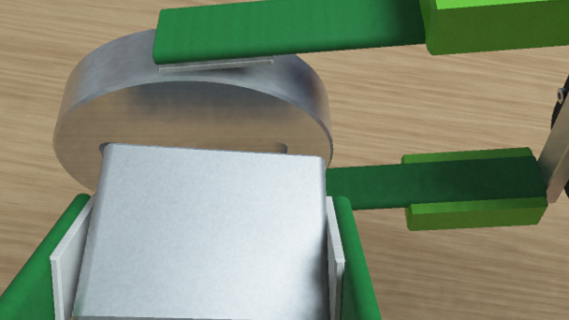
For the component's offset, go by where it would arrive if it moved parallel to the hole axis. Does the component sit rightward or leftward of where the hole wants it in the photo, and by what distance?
Rightward, 4.8 mm

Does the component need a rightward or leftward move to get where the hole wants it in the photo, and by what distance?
Leftward, 4.8 mm

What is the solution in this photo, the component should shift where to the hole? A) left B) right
A

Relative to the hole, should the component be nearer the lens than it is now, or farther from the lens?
Farther

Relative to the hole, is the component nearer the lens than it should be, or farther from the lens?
Nearer

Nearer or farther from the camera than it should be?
nearer

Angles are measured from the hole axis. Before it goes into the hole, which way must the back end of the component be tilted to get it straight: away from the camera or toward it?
The back end must be tilted 5.5° toward the camera.

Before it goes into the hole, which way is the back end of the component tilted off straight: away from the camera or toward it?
The back end is tilted 5.5° away from the camera.

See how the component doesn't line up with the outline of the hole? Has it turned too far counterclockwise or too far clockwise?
clockwise

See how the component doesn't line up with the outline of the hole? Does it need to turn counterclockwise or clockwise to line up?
counterclockwise

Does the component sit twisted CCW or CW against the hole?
It sits twisted 4.3° CW.

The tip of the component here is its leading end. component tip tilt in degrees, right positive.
1.6

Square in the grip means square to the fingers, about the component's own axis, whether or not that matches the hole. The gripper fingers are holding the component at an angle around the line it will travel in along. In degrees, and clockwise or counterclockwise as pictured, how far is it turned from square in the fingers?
6.6 degrees, clockwise

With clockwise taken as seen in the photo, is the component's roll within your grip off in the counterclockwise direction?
No
